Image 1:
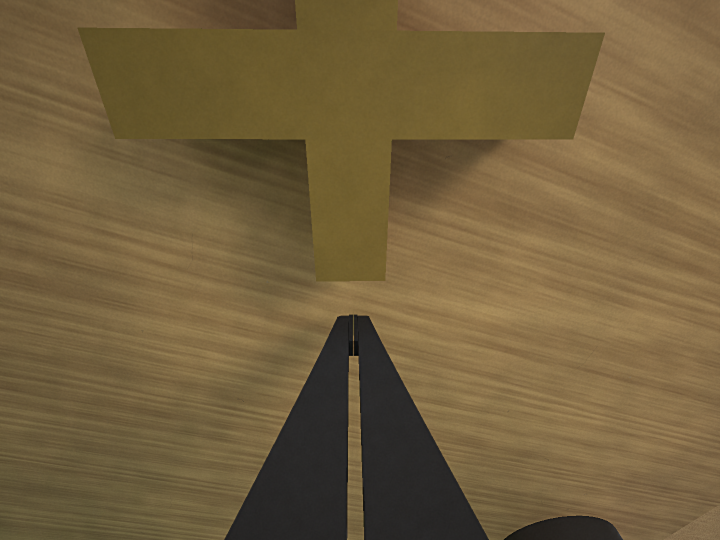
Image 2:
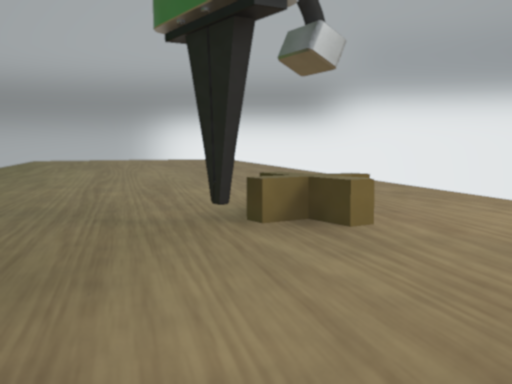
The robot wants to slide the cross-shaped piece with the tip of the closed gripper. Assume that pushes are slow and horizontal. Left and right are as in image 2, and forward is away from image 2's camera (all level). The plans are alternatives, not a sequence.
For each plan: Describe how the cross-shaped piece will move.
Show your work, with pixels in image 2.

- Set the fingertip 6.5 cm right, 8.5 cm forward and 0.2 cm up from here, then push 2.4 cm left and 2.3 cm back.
Center of mass: (310, 195)
Path: (310, 189) to (280, 191)
Looking along the push, its line passes 3.1 cm right of the center of mass.
Pushing on the right turns it counterclockwise.
Answer: It slides, and turns counterclockwise by about 15° (seen from above).

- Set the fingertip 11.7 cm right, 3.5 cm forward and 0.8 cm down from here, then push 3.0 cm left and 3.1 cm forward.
Center of mass: (310, 195)
Path: (392, 208) to (341, 203)
Looking along the push, its line passes 3.8 cm right of the center of mass.
Pushing on the right turns it counterclockwise.
Answer: It slides, and turns counterclockwise by about 30° (seen from above).

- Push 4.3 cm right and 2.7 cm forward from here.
Center of mass: (310, 195)
Path: (220, 204) to (286, 199)
Looking along the push, its line passes 0.1 cm right of the center of mass.
That leaves almost no lever to turn it.
Answer: It slides along with almost no turn.
